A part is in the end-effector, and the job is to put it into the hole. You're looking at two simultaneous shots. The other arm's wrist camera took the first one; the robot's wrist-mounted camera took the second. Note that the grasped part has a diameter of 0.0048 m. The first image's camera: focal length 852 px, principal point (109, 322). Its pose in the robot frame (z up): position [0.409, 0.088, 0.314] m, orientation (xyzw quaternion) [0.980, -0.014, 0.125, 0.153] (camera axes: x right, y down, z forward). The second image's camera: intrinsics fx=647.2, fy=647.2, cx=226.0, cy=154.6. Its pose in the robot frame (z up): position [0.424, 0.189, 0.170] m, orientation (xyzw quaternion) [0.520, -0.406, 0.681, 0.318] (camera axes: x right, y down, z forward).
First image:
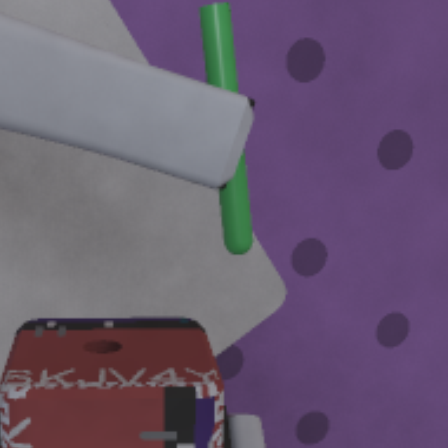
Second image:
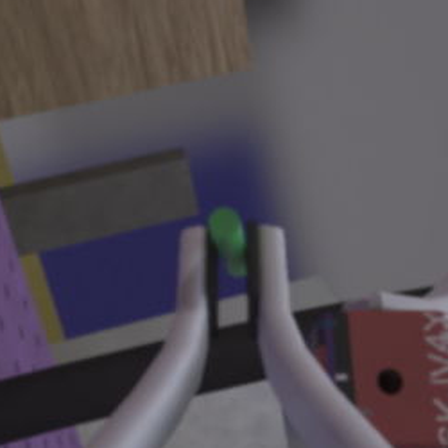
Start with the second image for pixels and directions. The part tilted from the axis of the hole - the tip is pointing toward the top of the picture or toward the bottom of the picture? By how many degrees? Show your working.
Tip at (238, 266)
30 mm back along its center line: (228, 236)
If it were straight, that would be at (243, 214)
The difference has a component of 20.8 px toward the bottom of the picture
At about 5.53 px/mm, that's 20.8 / 5.53 = 3.8 mm
Its rear end leans asin(3.8 / 30) = 7° that way, so its tip points toward the top of the picture
=> Up, 7°

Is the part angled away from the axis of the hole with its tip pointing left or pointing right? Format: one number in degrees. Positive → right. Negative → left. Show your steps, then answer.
Tip at (238, 266)
30 mm back along its center line: (228, 236)
If it were straight, that would be at (243, 214)
The difference has a component of 15.6 px left
At about 5.87 px/mm, that's 15.6 / 5.87 = 2.7 mm
Its rear end leans asin(2.7 / 30) = 5° that way, so its tip points right
=> 5

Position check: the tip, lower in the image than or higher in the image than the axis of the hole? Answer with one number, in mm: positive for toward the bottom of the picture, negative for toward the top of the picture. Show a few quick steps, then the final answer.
Tip at (238, 266), hole at (390, 381)
Gap along the axis ≈ 5.1 mm
Pushed straight in, it lands at (237, 273)
Its miss has a component of 107.5 px toward the top of the picture
Scale that way ≈ 4.78 px/mm
Offset = 107.5 / 4.78 = 22.5 mm
=> -22.5

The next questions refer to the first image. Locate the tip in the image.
(239, 254)

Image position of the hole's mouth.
(102, 346)

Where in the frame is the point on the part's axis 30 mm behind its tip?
(220, 69)

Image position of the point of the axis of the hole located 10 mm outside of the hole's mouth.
(101, 274)

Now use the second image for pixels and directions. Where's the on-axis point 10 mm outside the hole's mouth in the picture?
(402, 374)

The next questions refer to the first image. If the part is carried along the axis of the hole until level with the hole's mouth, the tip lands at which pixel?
(238, 284)
